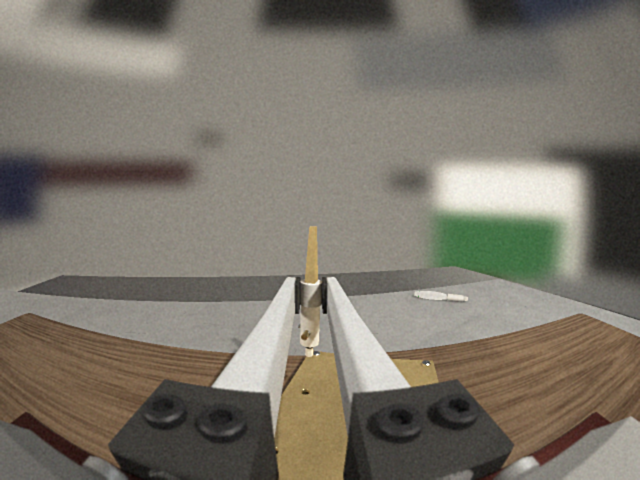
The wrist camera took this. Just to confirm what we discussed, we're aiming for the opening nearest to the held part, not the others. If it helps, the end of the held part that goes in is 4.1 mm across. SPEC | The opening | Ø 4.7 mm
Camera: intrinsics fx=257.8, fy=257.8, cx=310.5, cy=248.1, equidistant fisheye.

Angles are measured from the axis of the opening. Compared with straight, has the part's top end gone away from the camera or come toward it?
Toward
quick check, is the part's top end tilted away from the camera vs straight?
no
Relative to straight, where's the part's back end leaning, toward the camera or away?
It's leaning toward the camera.
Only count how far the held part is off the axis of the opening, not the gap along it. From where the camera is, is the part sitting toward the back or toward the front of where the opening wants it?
back
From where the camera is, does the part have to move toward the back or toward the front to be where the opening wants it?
front
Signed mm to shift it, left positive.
1.8 mm
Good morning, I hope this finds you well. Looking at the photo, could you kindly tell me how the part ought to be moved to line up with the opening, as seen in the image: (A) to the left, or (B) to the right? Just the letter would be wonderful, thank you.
A
